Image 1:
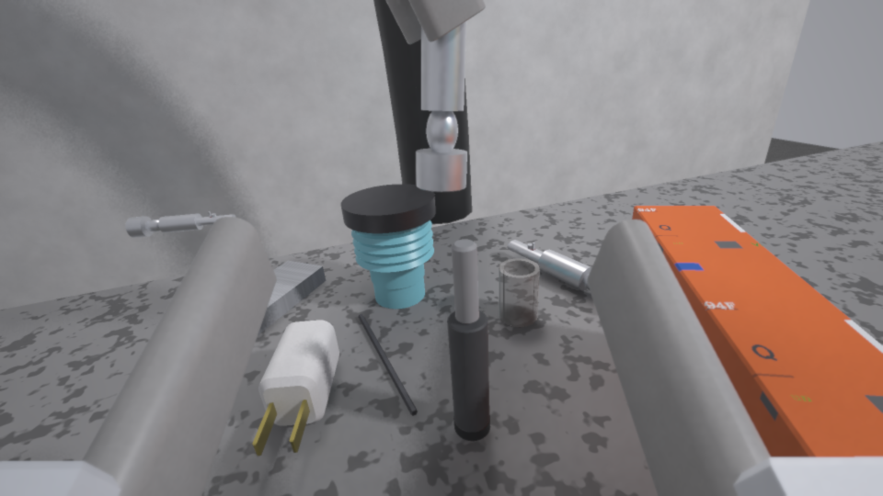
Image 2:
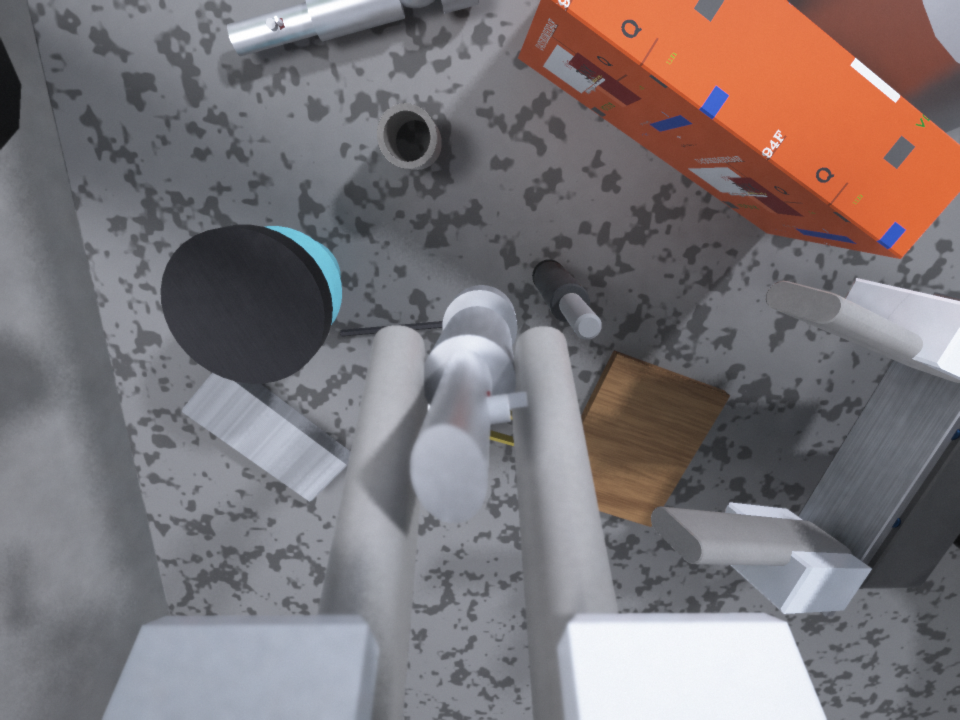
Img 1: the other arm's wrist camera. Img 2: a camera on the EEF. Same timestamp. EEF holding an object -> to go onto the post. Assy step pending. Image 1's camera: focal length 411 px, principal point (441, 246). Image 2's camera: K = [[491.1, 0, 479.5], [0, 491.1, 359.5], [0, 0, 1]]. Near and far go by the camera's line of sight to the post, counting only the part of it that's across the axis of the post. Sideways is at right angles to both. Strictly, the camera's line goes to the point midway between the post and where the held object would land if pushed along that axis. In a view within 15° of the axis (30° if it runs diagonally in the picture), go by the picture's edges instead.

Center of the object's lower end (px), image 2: (481, 319)
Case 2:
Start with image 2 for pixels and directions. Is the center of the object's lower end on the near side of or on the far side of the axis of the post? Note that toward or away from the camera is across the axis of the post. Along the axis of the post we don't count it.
Near side
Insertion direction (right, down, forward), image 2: [-0.02, -0.35, 0.94]
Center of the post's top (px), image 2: (588, 327)
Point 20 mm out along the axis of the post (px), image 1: (461, 180)
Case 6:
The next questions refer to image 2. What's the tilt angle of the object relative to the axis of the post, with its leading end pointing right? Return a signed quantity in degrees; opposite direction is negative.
0
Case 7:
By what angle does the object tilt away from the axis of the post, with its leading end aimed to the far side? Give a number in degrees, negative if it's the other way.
7
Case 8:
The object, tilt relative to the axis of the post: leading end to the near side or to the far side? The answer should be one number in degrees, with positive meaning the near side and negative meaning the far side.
-7
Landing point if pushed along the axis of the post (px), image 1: (442, 209)
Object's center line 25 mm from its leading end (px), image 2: (477, 338)
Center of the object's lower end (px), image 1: (441, 186)
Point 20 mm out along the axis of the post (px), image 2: (606, 350)
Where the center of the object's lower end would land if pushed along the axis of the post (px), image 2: (480, 310)
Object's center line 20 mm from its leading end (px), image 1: (442, 129)
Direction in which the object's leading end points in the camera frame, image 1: [-0.02, 0.94, 0.35]
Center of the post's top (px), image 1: (463, 243)
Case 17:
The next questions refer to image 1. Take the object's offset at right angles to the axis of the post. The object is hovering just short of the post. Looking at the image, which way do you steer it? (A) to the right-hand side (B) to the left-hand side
A
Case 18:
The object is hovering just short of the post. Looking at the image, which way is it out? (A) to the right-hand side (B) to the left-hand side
B
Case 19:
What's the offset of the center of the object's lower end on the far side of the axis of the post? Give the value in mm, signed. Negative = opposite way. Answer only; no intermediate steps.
30.6
